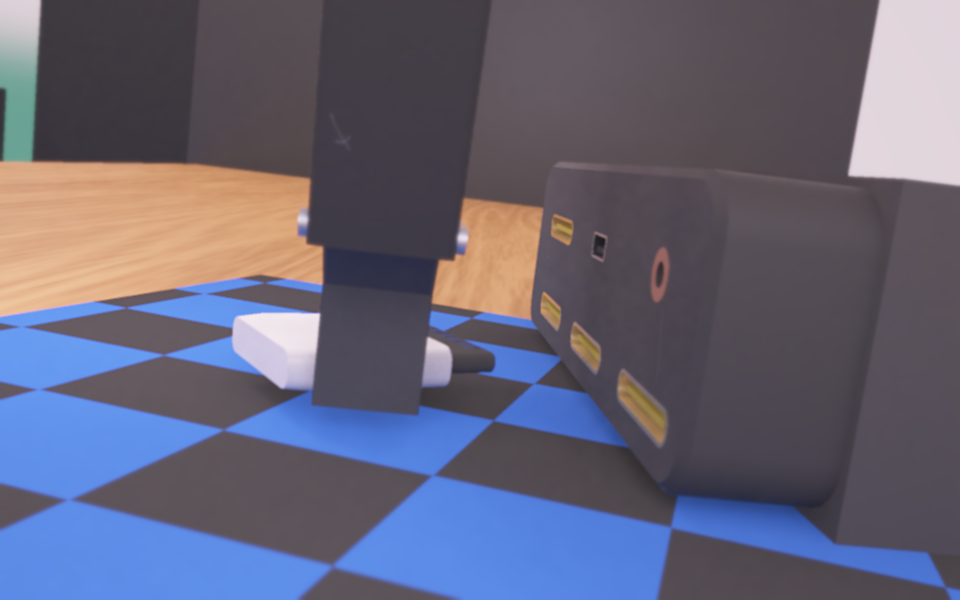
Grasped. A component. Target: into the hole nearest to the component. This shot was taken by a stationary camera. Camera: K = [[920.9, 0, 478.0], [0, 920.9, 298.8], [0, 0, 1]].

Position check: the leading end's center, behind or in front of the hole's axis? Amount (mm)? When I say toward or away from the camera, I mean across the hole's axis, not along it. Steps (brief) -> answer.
Leading end at (458, 347), hole at (584, 346)
Gap along the axis ≈ 29.3 mm
Pushed straight in, it lands at (588, 360)
Its miss has a component of 5.4 px toward the viewer
Scale that way ≈ 0.98 px/mm
Offset = 5.4 / 0.98 = 5.5 mm
=> 5.5 mm in front
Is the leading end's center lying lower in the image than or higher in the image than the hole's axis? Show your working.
Leading end at (458, 347), hole at (584, 346)
Gap along the axis ≈ 29.3 mm
Pushed straight in, it lands at (588, 360)
Its miss has a component of 13.6 px toward the bottom of the picture
Scale that way ≈ 4.42 px/mm
Offset = 13.6 / 4.42 = 3.1 mm
=> Lower
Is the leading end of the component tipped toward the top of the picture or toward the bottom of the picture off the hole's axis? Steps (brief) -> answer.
Leading end at (458, 347)
30 mm back along its center line: (331, 349)
If it were straight, that would be at (321, 332)
The difference has a component of 14.3 px toward the bottom of the picture
At about 4.77 px/mm, that's 14.3 / 4.77 = 3.0 mm
Its tail end leans asin(3.0 / 30) = 6° that way, so its leading end points toward the top of the picture
=> Up
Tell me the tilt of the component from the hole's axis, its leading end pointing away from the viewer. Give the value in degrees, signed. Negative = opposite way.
26
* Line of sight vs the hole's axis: 77 deg
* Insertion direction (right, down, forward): [0.99, 0.11, 0.10]
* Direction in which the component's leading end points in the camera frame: [0.85, 0.01, 0.53]
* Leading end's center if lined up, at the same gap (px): (458, 333)
